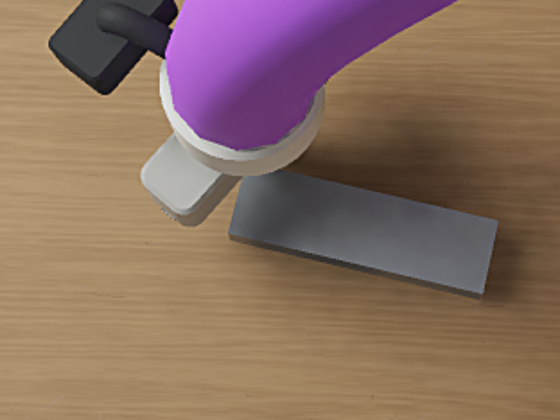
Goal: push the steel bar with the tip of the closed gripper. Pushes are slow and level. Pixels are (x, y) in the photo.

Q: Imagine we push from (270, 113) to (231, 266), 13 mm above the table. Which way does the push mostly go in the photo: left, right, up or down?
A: down

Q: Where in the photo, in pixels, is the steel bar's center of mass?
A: (362, 230)

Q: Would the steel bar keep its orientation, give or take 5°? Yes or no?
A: No
